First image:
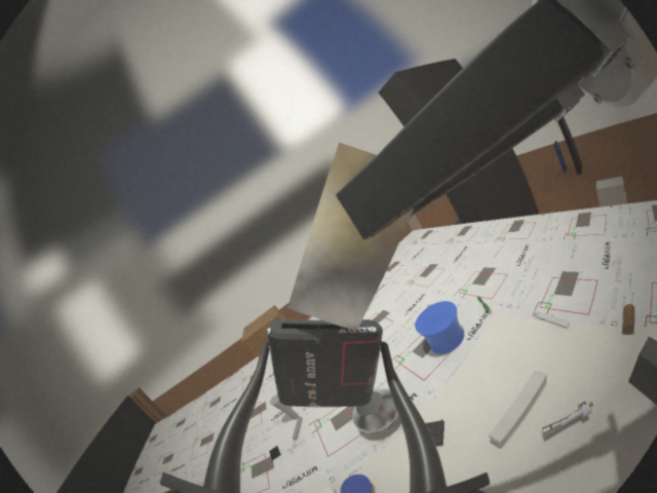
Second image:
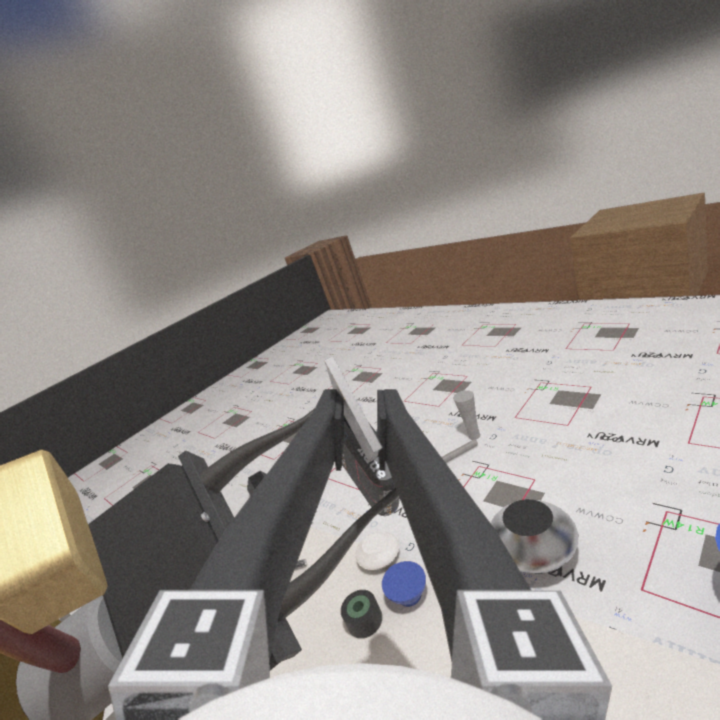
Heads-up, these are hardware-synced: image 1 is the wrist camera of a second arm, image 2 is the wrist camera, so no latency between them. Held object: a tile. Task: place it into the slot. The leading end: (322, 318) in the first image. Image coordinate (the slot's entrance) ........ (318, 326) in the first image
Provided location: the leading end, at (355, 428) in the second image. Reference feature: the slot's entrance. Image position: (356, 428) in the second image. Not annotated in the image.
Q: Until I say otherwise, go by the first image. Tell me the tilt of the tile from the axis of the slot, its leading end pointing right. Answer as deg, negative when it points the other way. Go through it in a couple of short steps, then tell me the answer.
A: Leading end at (322, 318)
30 mm back along its center line: (343, 267)
If it were straight, that would be at (322, 260)
The difference has a component of 20.3 px right
At about 2.28 px/mm, that's 20.3 / 2.28 = 8.9 mm
Its tail end leans asin(8.9 / 30) = 17° that way, so its leading end points left
So: -17
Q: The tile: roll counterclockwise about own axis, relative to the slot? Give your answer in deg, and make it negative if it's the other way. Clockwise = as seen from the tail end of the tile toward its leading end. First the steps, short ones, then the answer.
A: Across its leading end, its midline runs from (288, 306) to (356, 329)
Matched to the slot, that would run from (287, 308) to (356, 326)
So it's rolled about 7° clockwise
So: -7
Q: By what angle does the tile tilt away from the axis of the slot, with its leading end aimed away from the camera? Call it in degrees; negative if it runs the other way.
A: 9
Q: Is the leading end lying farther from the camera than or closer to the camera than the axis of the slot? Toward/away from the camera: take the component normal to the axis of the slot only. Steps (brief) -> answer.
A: The first image: leading end at (322, 318), slot at (318, 326)
The second image: leading end at (355, 428), slot at (356, 428)
Let g be the gap along the axis, d the offset away from the first image's camera, and s the offset to the right in the first image
s ≈ 2.1 mm
In the first image it looks 3.9 mm out along the axis: 0.83 g + 0.55 d - 0.01 s = 3.9
In the second image it looks -0.5 mm across the axis (right is positive): 0.88 d + 0.47 s = -0.5
Solving: g = 5.8 mm, d = -1.7 mm
So: Closer
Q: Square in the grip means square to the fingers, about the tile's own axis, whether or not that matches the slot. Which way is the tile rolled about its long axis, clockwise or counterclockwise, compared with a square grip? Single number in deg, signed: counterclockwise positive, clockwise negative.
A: 28
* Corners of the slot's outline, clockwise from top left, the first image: (283, 322), (354, 323), (355, 328), (281, 327)
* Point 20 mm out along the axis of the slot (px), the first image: (317, 291)
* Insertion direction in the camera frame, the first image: [0.00, 0.97, 0.24]
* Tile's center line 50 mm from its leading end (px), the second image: (353, 414)
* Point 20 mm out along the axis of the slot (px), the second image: (353, 410)
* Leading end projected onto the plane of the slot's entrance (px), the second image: (355, 433)
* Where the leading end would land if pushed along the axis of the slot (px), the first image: (322, 327)
